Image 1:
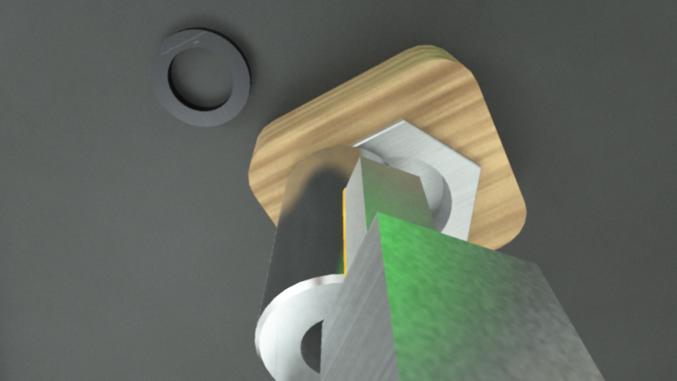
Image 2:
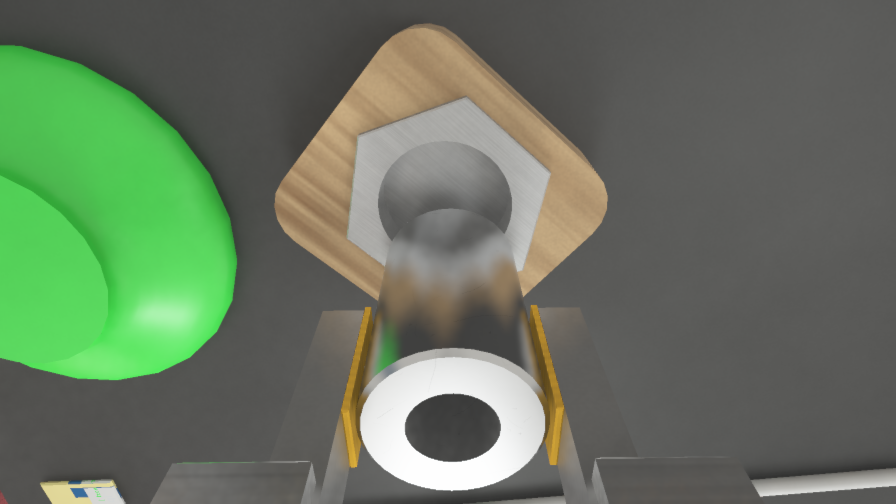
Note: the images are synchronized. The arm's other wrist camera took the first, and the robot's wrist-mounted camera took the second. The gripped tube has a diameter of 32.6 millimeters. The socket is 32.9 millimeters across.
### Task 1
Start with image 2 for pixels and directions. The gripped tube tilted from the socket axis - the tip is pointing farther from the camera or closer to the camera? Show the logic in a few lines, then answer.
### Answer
If it were straight, the gripped tube would be seen about 28° from end-on
It's seen about 30° from end-on
Its back end leans 30 - 28 = 2° farther from the camera, so its tip points closer to the camera
Answer: closer
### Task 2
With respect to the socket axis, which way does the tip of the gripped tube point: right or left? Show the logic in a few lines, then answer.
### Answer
Tip at (450, 267)
50 mm back along its center line: (452, 413)
If it were straight, that would be at (441, 405)
The difference has a component of 11.7 px right
At about 5.84 px/mm, that's 11.7 / 5.84 = 2.0 mm
Its back end leans asin(2.0 / 50) = 2° that way, so its tip points left
Answer: left
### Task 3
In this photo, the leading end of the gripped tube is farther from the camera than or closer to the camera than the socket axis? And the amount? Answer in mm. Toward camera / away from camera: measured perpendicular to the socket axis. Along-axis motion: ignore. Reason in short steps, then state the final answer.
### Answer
Image 2: tip at (450, 267), socket at (444, 207)
Image 1: tip at (342, 199), socket at (394, 209)
Let g be the gap along the axis, d the offset away from image 2's camera, and s the offset to the right in image 2
s ≈ 2.6 mm
In image 2 it looks 15.0 mm out along the axis: 0.37 g + 0.93 d - 0.03 s = 15.0
In image 1 it looks -6.6 mm out along the axis: 0.52 g - 0.59 d + 0.62 s = -6.6
Solving: g = 1.8 mm, d = 15.5 mm
Answer: farther, 15.5 mm
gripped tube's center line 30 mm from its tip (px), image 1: (343, 267)
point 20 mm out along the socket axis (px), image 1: (406, 249)
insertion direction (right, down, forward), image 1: [-0.05, -0.47, 0.88]
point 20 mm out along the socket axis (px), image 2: (441, 242)
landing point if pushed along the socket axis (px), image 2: (450, 264)
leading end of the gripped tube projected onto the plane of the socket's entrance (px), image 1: (342, 196)
